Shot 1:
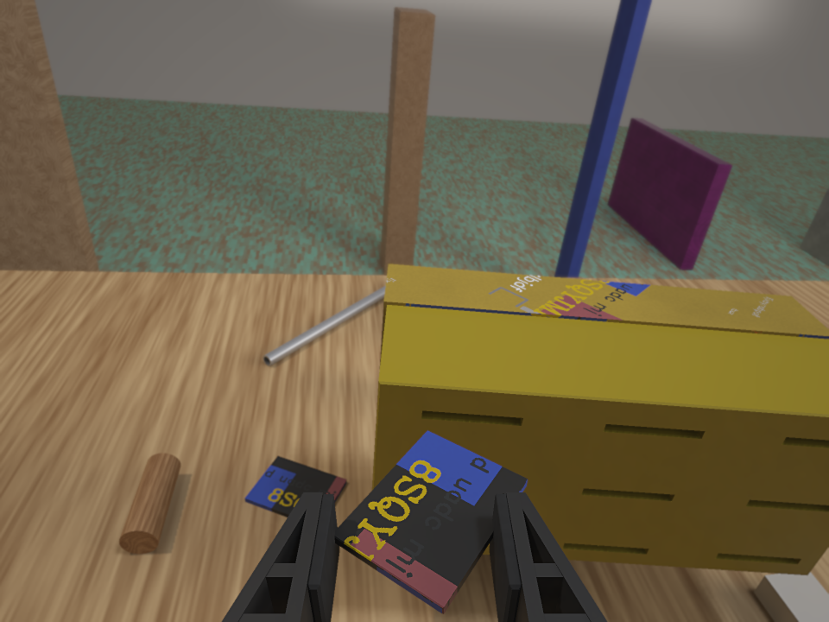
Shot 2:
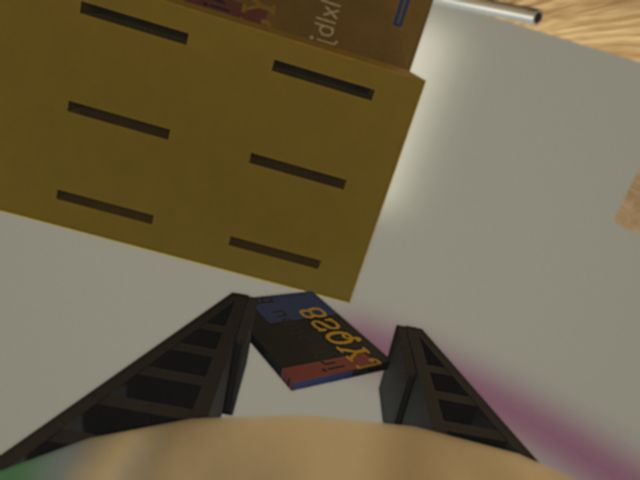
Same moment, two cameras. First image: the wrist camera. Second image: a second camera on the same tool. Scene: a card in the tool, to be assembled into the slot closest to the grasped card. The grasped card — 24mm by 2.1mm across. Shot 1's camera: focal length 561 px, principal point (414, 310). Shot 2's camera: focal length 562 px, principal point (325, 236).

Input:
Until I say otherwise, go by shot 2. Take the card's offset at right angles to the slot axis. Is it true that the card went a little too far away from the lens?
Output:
Yes

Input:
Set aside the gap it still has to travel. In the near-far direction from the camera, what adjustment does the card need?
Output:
Move it nearer the camera.

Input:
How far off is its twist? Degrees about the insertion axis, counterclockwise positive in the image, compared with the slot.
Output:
+5

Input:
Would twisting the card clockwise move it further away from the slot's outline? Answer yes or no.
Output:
No

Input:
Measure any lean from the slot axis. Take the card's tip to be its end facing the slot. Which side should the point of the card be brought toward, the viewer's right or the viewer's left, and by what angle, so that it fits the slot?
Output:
The viewer's right, 34°

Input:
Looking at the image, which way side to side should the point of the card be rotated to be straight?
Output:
Right

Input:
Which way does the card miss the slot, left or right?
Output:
right

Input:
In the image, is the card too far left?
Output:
No

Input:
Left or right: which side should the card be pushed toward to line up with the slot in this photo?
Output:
left
